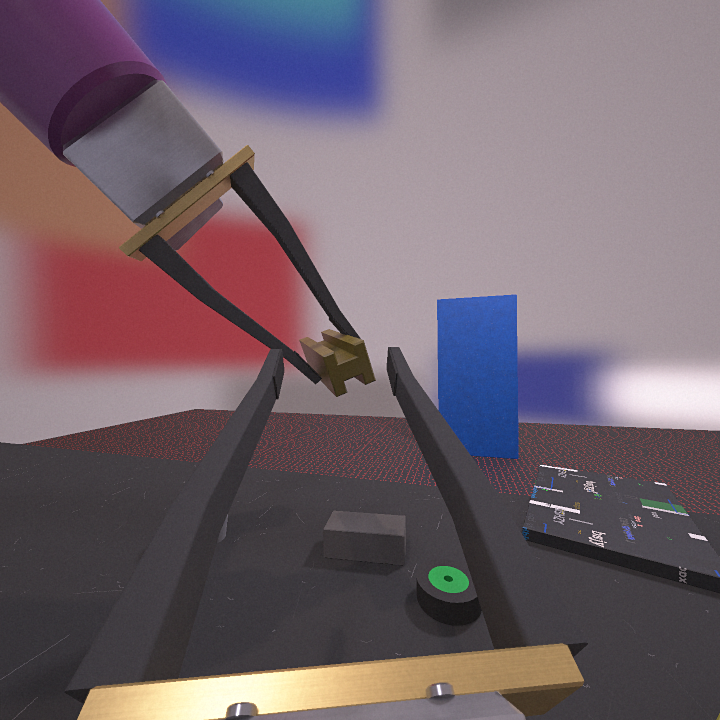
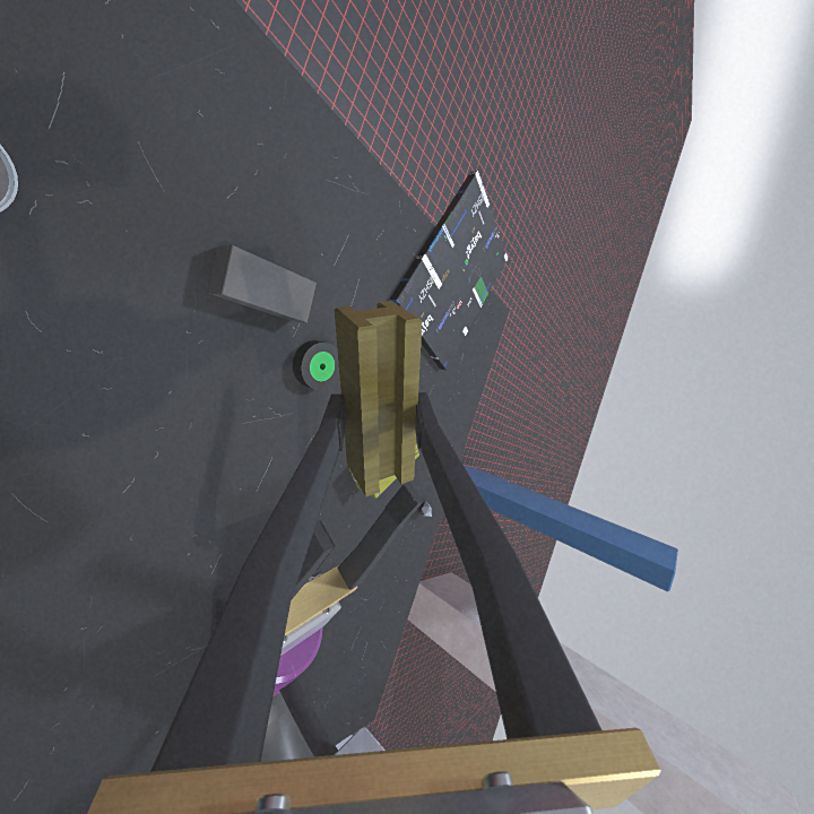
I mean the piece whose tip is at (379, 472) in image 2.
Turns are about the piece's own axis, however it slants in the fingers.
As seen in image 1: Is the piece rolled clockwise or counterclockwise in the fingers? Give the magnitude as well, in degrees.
clockwise, 24°
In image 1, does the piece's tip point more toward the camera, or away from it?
toward
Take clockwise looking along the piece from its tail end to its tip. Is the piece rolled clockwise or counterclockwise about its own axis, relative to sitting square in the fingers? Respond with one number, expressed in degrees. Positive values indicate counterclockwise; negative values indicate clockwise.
+24
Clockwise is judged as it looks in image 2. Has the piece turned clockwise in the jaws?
no
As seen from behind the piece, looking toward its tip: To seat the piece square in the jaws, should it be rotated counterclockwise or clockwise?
clockwise
